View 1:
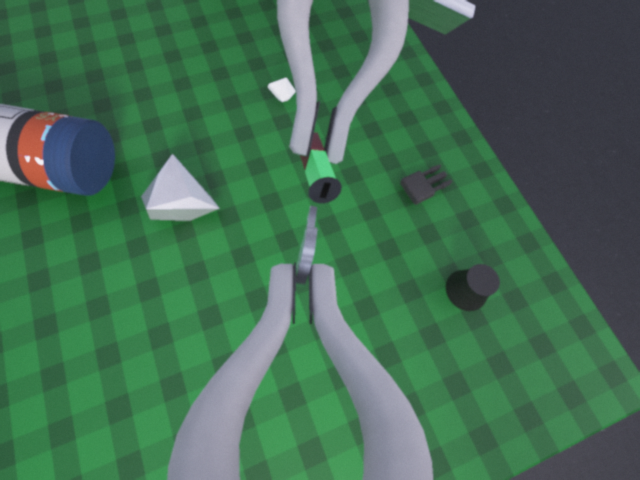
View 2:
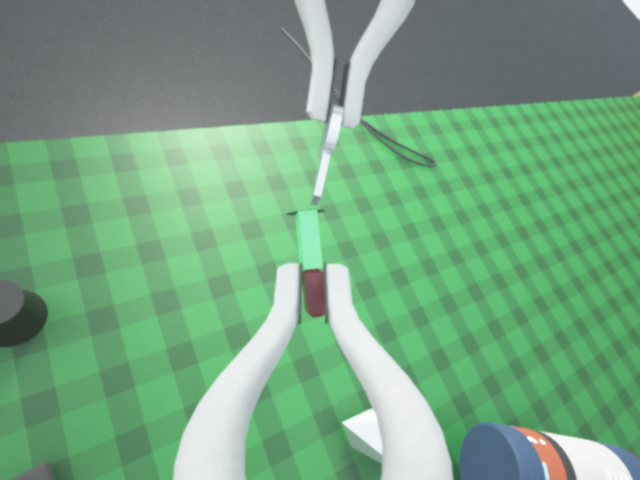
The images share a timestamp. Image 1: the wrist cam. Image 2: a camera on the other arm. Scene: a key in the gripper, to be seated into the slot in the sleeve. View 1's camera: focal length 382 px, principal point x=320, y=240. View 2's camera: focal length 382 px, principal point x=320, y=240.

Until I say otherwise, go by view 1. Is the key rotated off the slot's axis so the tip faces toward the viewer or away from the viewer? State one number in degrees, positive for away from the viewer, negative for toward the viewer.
+11
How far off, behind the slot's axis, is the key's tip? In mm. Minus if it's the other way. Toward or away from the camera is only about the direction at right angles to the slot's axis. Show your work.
View 1: tip at x=312, y=209, slot at x=325, y=190
View 2: tip at x=313, y=204, slot at x=305, y=212
Let g be the gap along the axis, d the offset away from view 1's camera, and s the offset to the right in view 1
s ≈ -7.2 mm
In view 1 it looks 5.5 mm out along the axis: 0.67 g + 0.74 d + 0.03 s = 5.5
In view 2 it looks 2.6 mm out along the axis: 0.99 g - 0.1 d + 0.07 s = 2.6
Solving: g = 3.6 mm, d = 4.5 mm
Answer: +4.5
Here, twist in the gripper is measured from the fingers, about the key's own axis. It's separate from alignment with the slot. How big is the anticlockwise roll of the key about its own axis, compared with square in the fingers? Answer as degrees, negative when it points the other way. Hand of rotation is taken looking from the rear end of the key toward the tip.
-11
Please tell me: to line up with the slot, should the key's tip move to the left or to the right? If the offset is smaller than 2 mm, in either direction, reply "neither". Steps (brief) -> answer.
Tip at x=312, y=209, slot at x=325, y=190
Gap along the axis ≈ 3.5 mm
Pushed straight in, it lands at x=310, y=203
Its miss has a component of 17.8 px to the left
Scale that way ≈ 2.47 px/mm
Offset = 17.8 / 2.47 = 7.2 mm
Answer: right
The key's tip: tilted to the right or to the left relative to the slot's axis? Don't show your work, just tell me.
right
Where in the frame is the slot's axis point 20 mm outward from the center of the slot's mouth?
x=337, y=225
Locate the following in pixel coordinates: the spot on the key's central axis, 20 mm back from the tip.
x=307, y=242
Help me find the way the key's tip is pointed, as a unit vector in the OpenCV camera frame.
[0.07, -0.65, 0.76]
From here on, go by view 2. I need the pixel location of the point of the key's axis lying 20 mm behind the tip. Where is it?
x=325, y=152
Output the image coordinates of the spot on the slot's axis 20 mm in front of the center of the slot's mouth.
x=300, y=156
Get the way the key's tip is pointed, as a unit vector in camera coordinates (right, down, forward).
[-0.22, 0.97, -0.05]
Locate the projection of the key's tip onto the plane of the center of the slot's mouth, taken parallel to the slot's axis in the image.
x=314, y=214
